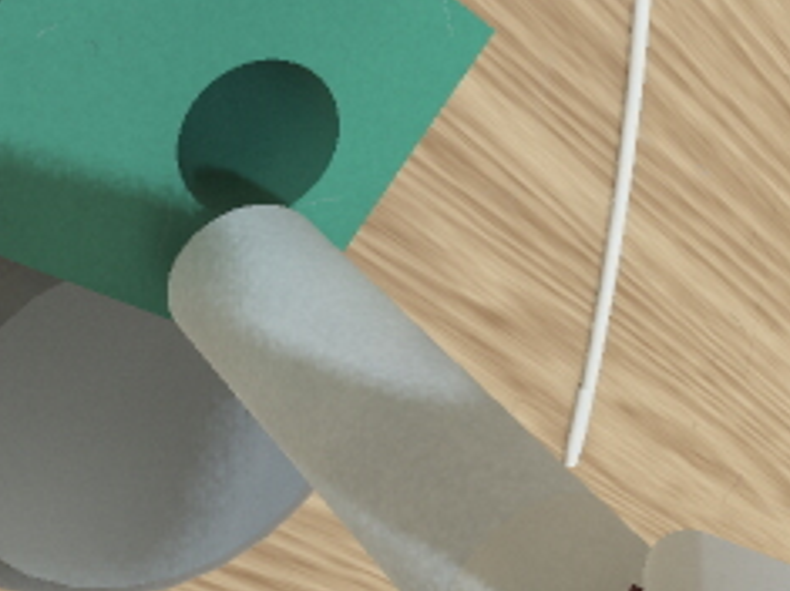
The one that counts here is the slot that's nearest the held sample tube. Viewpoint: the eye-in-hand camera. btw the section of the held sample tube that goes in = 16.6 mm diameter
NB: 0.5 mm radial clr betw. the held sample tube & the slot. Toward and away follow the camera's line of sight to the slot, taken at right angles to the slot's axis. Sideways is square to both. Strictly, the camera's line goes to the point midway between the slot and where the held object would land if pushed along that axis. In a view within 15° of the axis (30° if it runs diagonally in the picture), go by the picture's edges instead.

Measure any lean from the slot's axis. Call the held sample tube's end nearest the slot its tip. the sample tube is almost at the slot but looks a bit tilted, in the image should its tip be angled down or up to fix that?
its tip should be angled down.
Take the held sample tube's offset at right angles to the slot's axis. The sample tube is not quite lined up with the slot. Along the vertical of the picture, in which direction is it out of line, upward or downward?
Downward
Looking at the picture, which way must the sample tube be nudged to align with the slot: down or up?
Up
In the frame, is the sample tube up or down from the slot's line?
It's down from the line in the frame.
